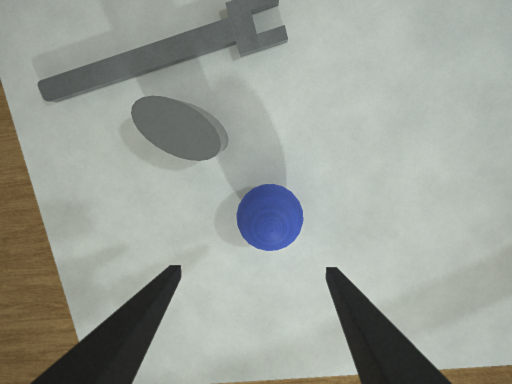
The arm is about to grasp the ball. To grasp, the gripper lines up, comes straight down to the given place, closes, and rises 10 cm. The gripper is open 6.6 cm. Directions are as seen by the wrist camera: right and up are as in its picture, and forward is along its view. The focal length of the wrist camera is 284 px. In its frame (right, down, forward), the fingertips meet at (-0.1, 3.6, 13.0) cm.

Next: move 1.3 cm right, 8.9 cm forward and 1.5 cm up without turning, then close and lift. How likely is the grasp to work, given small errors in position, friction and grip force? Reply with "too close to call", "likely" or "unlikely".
likely

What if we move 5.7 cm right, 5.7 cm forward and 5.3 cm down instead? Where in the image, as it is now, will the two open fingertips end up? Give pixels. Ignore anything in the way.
(289, 326) and (390, 328)

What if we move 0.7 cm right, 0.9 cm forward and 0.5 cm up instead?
(201, 255) and (336, 257)

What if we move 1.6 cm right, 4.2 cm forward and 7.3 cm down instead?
(226, 371) and (335, 373)

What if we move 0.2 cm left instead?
(176, 270) and (321, 272)
